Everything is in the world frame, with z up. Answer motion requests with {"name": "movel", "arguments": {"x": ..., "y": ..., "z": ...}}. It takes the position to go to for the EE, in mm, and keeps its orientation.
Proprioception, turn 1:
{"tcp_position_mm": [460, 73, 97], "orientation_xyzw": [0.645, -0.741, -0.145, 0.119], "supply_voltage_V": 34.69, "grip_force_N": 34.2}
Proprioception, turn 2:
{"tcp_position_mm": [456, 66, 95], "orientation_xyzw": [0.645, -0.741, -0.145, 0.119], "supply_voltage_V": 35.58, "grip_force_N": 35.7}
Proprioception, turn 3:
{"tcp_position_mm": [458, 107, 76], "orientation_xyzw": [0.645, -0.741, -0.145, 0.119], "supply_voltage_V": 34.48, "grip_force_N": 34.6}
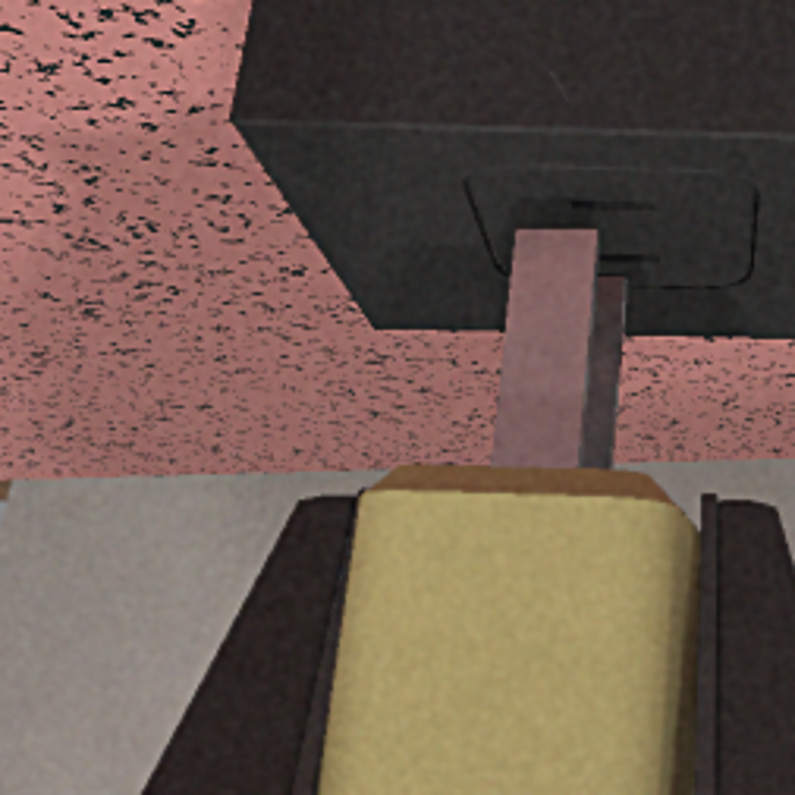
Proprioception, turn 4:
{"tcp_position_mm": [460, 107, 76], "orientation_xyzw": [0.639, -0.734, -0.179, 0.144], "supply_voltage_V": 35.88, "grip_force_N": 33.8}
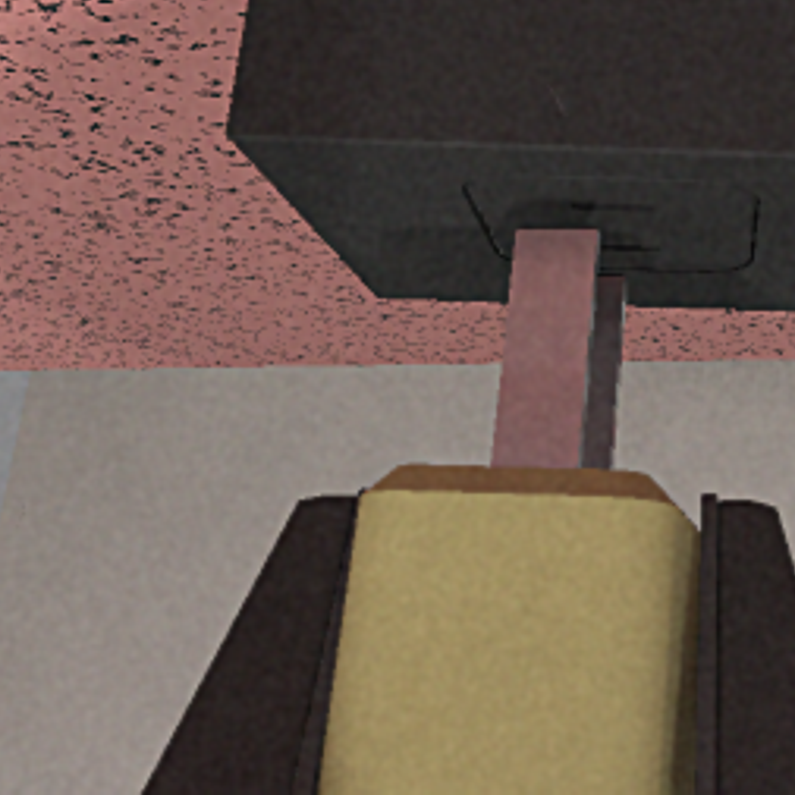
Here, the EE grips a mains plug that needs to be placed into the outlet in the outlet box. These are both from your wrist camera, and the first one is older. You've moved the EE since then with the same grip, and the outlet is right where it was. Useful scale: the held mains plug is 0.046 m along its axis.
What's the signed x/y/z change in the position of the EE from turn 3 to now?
[2, 0, 0]
